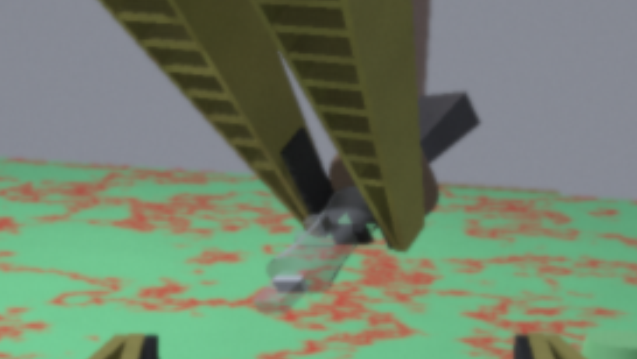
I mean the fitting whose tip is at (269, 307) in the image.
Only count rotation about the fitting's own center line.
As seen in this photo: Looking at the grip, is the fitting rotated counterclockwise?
yes
